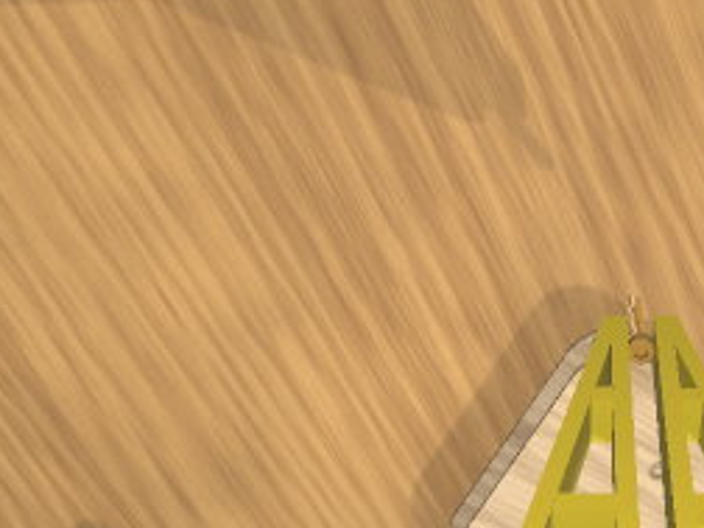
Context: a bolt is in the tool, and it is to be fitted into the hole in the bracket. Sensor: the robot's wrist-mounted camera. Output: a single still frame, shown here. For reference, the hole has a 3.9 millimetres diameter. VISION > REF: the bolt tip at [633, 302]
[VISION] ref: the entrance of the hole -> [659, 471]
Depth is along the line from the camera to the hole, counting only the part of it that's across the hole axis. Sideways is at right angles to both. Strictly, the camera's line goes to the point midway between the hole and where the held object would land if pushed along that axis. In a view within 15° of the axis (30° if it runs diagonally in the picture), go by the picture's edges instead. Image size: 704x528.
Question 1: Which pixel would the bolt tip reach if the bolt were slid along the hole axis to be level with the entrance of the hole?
[622, 280]

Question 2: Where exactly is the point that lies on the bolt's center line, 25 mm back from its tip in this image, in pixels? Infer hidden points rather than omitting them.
[640, 350]

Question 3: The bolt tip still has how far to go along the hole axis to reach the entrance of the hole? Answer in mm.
16.1 mm

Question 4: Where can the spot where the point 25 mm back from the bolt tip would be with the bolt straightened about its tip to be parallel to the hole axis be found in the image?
[654, 344]

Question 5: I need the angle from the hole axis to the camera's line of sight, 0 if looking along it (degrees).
29.3°

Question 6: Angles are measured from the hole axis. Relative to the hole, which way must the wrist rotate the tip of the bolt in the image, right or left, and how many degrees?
Left, 5.7 degrees

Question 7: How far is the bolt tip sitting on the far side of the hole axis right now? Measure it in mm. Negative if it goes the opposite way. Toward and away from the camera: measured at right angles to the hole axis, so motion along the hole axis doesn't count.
-45.5

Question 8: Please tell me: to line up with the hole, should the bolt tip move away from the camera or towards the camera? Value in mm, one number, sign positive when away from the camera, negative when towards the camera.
45.5

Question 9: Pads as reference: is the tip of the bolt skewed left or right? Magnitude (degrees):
0.0°
